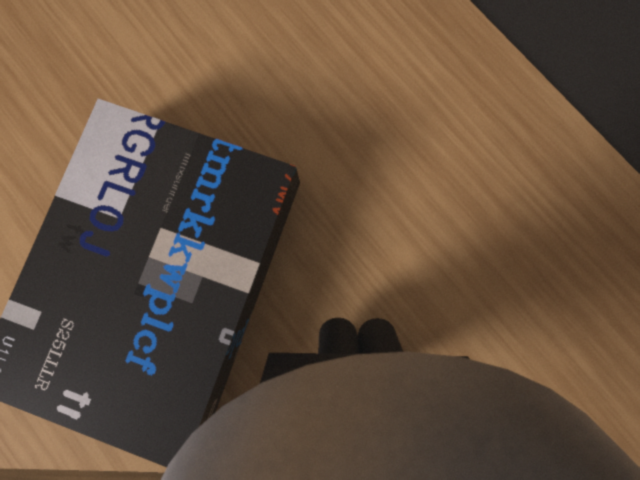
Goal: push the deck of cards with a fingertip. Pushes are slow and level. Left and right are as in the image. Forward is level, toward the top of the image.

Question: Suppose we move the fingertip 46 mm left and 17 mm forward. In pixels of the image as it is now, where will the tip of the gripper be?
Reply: [209, 290]

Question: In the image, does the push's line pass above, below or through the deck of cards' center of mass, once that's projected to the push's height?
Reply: Through it

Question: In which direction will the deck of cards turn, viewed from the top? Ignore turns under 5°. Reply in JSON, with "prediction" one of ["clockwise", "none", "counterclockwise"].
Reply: {"prediction": "none"}
